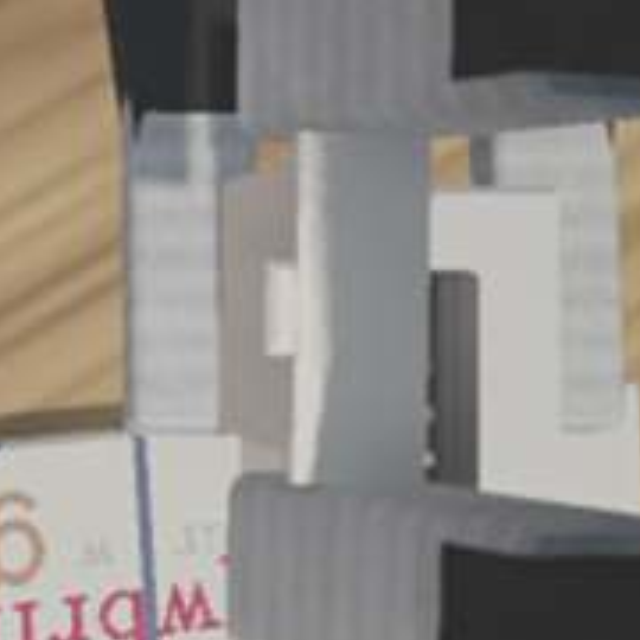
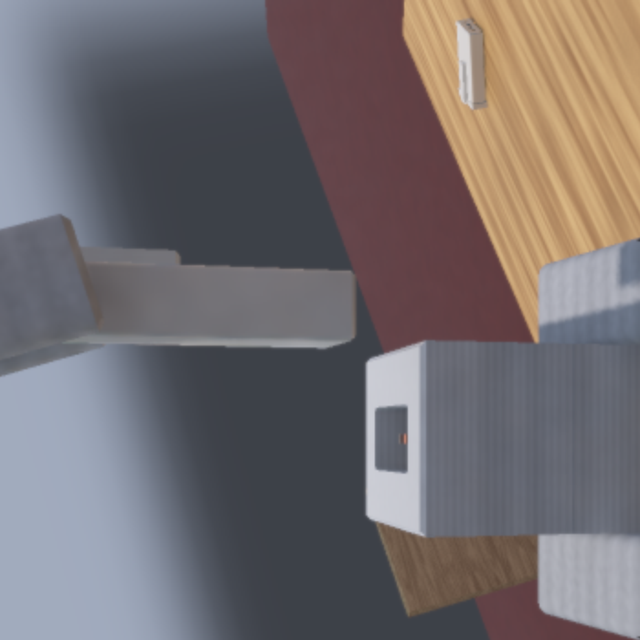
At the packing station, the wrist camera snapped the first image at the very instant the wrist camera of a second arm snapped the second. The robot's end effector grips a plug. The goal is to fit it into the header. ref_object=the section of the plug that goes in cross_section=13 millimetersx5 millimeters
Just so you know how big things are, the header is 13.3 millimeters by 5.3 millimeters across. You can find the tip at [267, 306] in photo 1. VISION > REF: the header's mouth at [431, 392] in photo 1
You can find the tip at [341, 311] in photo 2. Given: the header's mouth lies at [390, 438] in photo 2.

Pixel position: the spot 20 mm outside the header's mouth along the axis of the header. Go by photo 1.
[524, 408]
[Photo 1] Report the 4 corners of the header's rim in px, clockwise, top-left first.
[383, 268], [479, 269], [480, 515], [383, 516]
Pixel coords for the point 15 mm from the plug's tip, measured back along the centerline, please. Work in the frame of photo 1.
[315, 307]
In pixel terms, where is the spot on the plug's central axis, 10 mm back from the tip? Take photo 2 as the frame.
[207, 308]
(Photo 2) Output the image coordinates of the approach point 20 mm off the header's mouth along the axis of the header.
[133, 438]
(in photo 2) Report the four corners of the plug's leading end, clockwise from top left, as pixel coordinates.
[328, 286], [356, 270], [356, 340], [328, 348]
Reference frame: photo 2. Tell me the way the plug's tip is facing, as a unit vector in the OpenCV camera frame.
[0.96, 0.00, 0.28]
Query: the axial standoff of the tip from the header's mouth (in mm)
4.8 mm
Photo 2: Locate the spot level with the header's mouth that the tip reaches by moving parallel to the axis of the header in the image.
[402, 313]
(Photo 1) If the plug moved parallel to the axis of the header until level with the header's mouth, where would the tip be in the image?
[254, 305]
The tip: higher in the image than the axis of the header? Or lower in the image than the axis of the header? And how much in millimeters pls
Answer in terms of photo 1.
Higher, 4.7 mm
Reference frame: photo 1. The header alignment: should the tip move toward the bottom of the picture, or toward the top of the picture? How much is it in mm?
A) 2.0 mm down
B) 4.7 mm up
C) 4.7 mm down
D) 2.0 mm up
C
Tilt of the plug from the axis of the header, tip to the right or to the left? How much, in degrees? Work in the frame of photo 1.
0 degrees
